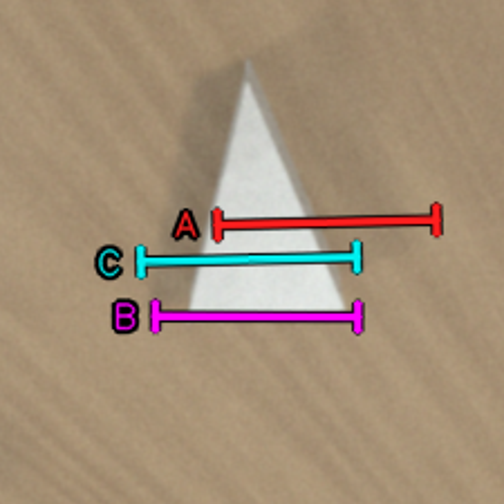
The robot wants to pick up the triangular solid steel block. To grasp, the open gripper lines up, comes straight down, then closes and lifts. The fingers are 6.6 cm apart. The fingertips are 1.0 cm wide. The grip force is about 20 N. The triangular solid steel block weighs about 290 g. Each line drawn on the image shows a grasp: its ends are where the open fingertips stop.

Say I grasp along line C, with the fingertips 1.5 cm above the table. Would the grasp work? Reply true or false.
true
